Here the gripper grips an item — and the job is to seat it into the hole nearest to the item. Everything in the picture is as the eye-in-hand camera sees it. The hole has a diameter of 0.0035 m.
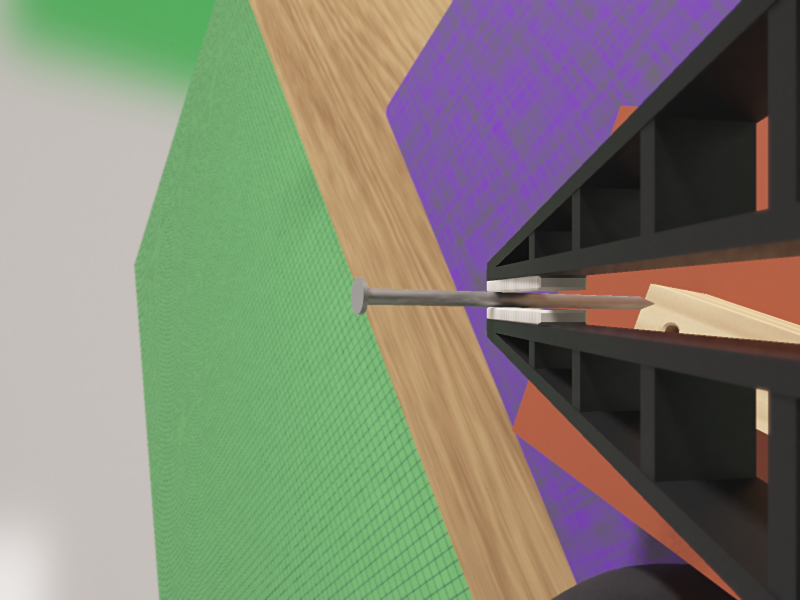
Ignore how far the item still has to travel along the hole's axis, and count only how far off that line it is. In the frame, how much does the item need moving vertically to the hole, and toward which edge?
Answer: 6.1 mm, toward the bottom edge

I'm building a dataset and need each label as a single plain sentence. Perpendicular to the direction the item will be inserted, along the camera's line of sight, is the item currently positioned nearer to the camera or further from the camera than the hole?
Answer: It is positioned further from the camera.

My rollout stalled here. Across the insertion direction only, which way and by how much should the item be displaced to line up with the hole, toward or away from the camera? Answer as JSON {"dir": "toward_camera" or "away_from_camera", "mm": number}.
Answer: {"dir": "toward_camera", "mm": 2.7}

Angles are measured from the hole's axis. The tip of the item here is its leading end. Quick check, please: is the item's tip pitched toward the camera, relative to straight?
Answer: Yes

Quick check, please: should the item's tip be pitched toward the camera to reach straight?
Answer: No

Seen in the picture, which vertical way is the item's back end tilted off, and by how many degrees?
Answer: Down, 4.9°

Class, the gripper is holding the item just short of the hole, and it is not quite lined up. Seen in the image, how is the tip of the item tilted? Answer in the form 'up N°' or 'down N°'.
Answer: up 4.9°

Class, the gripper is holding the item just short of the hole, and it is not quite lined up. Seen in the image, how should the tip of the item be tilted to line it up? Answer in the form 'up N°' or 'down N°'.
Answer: down 4.9°
